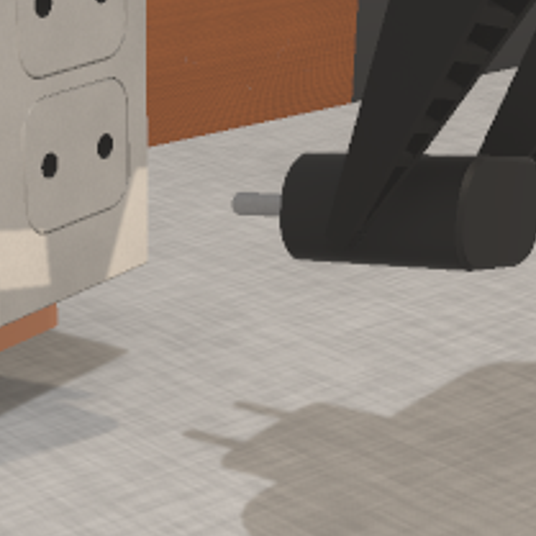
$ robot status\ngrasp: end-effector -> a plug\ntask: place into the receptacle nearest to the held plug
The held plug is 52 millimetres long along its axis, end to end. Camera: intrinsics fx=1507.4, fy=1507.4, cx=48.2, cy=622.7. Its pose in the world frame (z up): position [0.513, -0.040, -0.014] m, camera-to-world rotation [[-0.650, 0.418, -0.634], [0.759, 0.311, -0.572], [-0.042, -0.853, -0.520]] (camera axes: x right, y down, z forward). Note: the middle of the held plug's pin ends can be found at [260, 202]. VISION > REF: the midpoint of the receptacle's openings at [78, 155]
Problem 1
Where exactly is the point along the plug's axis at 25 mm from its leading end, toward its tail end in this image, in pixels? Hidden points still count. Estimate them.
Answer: [370, 207]
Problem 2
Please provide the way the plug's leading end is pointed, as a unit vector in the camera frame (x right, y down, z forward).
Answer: [-0.79, -0.20, 0.58]
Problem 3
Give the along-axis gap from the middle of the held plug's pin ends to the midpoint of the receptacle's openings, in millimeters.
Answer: 43.8
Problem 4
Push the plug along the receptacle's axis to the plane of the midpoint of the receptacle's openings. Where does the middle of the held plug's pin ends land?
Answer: [95, 173]
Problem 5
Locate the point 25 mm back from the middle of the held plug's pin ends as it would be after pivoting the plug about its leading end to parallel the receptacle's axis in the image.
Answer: [366, 222]
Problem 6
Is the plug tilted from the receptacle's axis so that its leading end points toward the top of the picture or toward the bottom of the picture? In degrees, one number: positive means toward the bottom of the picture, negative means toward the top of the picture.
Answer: 6.5
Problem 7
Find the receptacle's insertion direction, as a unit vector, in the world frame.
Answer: [0.00, -1.00, 0.00]
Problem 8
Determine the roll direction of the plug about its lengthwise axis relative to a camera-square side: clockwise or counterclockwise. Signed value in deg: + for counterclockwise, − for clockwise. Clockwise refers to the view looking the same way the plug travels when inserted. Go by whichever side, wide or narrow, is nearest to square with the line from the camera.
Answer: 1.8
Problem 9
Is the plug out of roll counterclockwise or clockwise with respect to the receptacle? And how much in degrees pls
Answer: 13.2° clockwise
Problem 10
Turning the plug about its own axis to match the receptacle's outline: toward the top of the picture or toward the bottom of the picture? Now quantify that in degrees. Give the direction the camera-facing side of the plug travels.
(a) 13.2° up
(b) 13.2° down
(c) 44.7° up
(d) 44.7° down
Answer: b
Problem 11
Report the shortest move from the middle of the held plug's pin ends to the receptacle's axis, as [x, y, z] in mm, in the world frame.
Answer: [6.0, 0.0, 5.1]
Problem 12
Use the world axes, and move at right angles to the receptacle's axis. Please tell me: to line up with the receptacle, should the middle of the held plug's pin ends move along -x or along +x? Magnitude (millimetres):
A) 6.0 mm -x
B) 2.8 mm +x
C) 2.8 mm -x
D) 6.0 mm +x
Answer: D
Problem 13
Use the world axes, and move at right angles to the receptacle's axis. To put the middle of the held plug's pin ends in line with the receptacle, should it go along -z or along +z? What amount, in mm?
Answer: 5.1 mm +z
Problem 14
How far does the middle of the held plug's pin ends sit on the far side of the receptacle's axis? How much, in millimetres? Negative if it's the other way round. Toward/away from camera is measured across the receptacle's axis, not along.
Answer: 7.3
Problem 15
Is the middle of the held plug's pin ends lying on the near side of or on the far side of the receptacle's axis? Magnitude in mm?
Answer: 7.3 mm to the far side
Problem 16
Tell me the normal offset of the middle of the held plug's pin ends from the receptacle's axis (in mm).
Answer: 7.9
